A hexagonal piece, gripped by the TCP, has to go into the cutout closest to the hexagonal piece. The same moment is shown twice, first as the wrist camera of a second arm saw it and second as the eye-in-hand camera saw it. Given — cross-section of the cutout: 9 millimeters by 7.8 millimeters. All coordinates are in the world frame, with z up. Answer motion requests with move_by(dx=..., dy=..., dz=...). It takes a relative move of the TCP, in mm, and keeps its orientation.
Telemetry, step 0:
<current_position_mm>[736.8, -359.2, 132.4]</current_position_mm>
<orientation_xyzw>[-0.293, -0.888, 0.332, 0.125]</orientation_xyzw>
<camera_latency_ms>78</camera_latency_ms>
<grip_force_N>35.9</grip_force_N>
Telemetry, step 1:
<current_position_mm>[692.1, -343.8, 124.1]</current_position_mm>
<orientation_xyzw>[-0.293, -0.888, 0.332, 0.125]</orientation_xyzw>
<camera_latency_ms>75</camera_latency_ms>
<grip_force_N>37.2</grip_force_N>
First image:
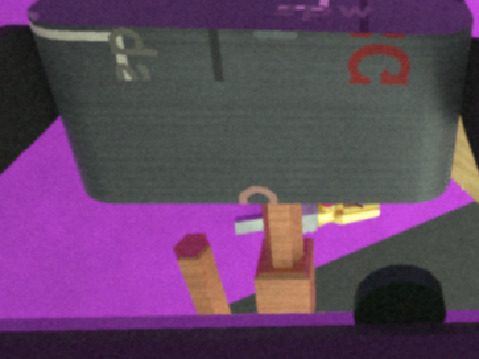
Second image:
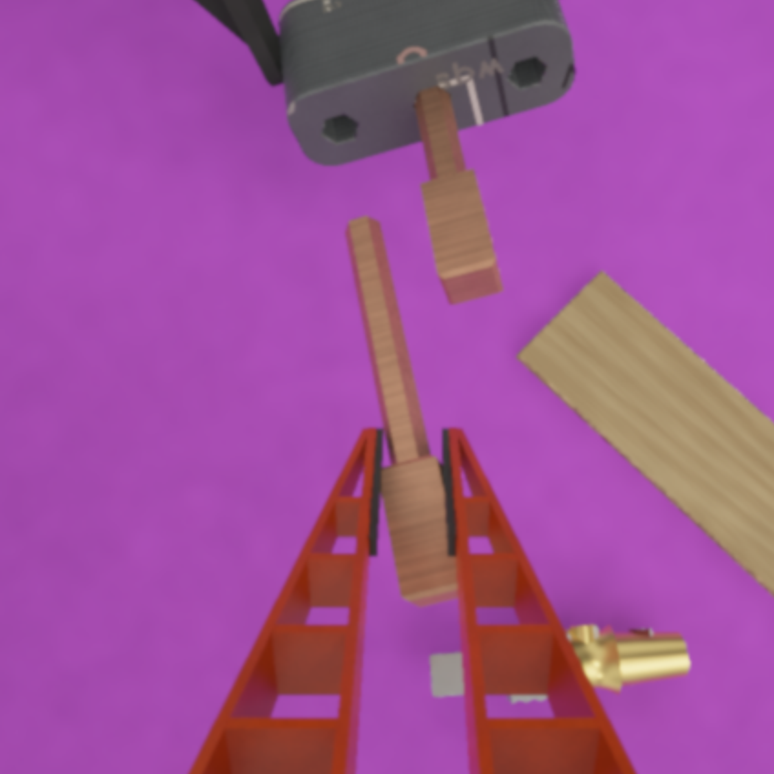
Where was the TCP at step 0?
[736.8, -359.2, 132.4]
